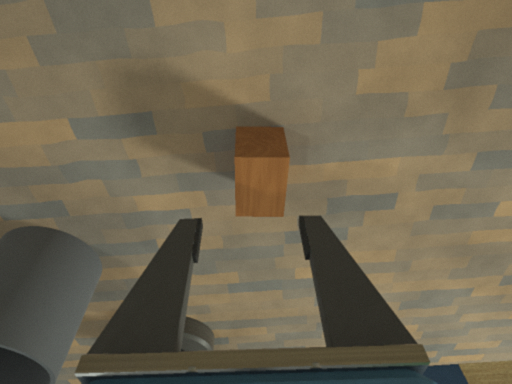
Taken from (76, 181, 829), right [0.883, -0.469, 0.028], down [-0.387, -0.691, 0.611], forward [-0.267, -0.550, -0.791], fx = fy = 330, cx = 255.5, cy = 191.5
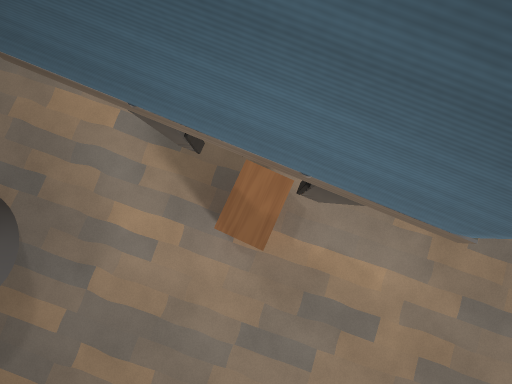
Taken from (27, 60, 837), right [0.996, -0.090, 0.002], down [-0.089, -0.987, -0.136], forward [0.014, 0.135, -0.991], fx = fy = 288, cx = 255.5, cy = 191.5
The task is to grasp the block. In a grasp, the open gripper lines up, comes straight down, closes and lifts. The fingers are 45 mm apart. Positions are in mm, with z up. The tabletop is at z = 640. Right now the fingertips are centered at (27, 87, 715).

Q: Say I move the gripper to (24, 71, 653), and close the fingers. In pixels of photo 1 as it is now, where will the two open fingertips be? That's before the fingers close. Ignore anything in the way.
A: (222, 174) and (292, 172)

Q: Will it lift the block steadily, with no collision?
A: Yes.

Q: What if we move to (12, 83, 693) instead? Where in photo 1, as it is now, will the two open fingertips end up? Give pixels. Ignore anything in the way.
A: (187, 210) and (270, 208)

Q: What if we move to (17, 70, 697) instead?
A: (208, 226) and (290, 224)
